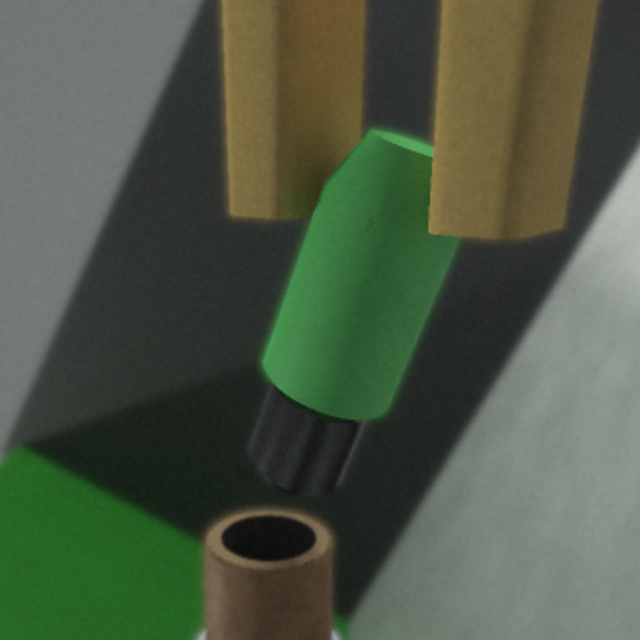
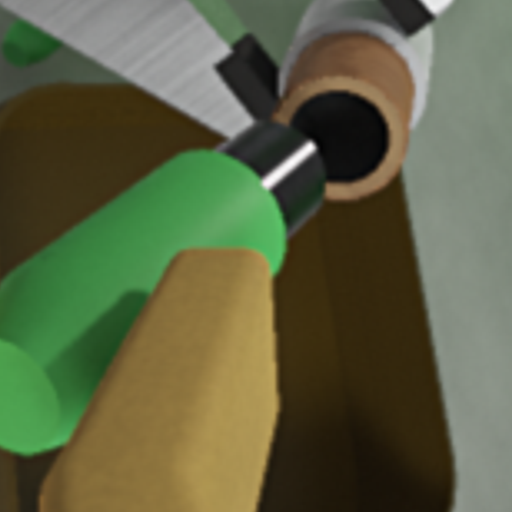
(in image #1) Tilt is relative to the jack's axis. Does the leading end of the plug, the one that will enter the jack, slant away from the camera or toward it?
away
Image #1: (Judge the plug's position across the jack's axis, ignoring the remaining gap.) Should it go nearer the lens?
No
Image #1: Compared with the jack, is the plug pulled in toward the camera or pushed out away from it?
Pulled in
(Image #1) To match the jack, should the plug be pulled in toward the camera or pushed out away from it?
Pushed out
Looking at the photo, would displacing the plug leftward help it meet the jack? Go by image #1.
Yes
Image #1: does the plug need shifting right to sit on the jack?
no
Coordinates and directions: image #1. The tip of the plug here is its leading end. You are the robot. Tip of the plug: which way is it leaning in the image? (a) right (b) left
b
